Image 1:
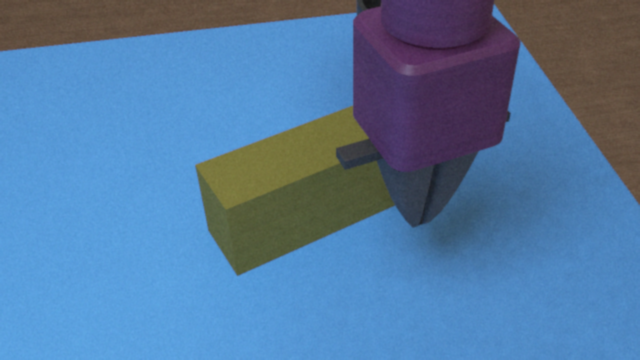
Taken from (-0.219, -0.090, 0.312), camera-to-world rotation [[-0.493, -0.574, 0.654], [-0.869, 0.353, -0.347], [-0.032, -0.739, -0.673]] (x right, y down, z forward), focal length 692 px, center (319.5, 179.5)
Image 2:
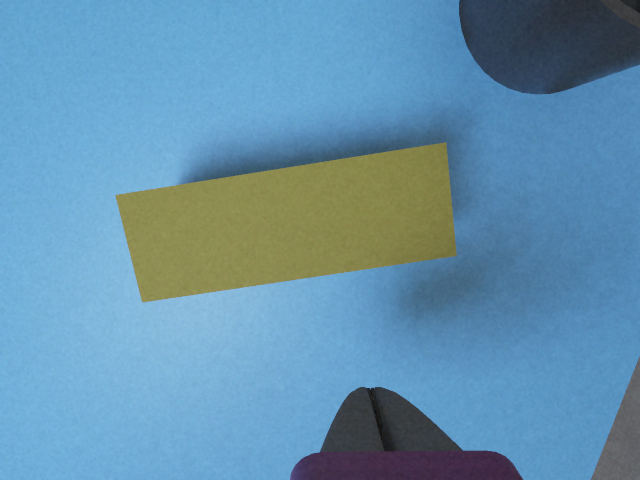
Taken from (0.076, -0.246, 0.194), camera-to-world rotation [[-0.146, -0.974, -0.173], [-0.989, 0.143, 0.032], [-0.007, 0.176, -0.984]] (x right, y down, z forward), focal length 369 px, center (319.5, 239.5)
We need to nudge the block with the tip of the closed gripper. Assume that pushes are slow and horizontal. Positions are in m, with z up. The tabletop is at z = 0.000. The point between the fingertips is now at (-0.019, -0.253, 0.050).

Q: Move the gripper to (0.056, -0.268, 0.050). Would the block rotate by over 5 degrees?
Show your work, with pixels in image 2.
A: The push goes from (370, 395) to (384, 217).
In image 2, it goes mostly up.
The center of mass is at (293, 217). Projected to the push's height, it's at (288, 224).
The push's line passes right of the center of mass.
Pushing up, right of the center of mass, turns it counterclockwise.
Answer: Yes.
